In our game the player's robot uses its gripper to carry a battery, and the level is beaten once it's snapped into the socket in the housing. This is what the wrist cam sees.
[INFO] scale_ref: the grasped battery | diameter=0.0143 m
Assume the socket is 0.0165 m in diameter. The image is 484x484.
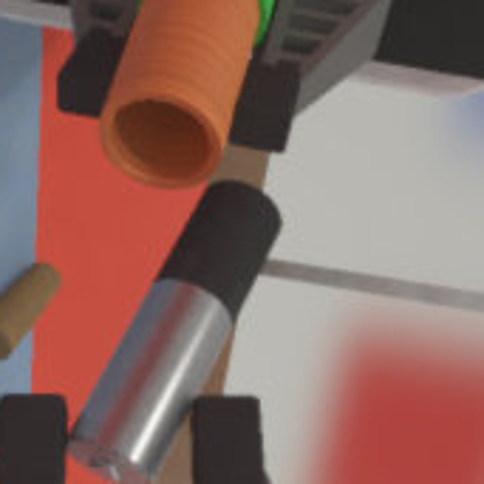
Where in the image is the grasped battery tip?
[242, 211]

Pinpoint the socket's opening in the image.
[158, 143]

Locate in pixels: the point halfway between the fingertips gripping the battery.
[129, 405]

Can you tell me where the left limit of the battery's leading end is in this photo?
[203, 193]

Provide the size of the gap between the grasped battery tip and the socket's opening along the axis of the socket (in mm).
3 mm

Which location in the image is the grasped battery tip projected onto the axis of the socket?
[154, 156]

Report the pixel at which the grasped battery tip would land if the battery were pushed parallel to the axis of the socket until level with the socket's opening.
[245, 198]

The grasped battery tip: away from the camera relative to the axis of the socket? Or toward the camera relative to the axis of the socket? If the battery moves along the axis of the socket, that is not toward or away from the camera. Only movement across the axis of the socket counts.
Away

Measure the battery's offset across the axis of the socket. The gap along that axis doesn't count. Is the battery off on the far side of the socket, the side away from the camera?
Yes

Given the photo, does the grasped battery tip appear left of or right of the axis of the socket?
Right

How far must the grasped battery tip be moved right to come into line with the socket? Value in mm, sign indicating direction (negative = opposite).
-16

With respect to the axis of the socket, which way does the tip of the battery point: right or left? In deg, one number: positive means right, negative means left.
+11

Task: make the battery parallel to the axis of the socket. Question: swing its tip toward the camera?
No
